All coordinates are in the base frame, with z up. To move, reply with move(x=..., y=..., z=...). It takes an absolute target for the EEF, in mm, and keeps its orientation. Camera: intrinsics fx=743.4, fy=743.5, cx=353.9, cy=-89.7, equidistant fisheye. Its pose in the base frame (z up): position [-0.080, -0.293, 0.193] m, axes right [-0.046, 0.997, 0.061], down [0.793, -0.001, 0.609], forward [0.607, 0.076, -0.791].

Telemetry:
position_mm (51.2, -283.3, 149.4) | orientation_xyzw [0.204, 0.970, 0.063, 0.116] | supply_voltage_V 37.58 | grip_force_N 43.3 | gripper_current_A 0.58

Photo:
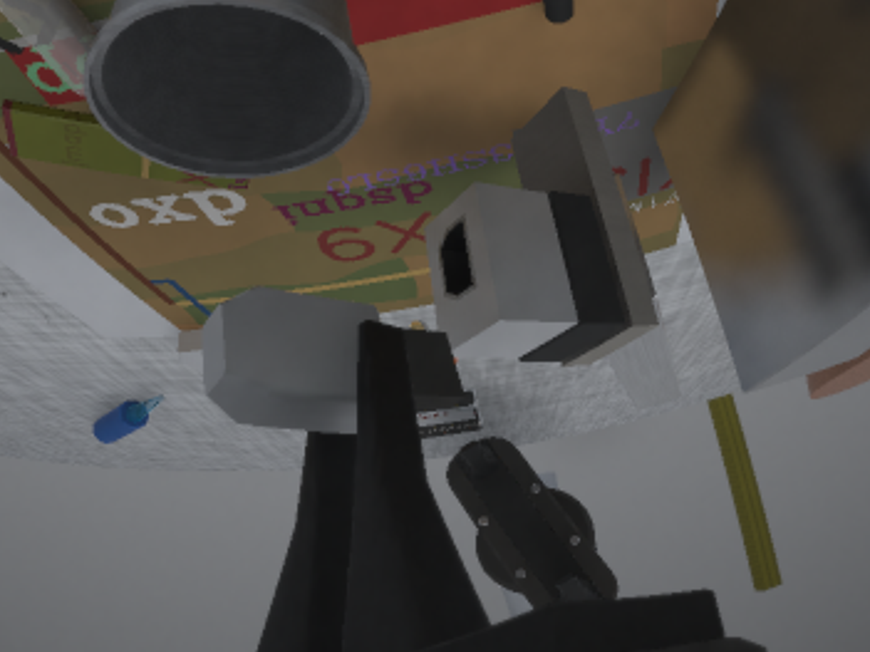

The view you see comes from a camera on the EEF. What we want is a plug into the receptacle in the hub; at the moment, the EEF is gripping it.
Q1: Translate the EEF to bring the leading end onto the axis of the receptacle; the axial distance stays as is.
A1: move(x=50.6, y=-283.1, z=124.2)
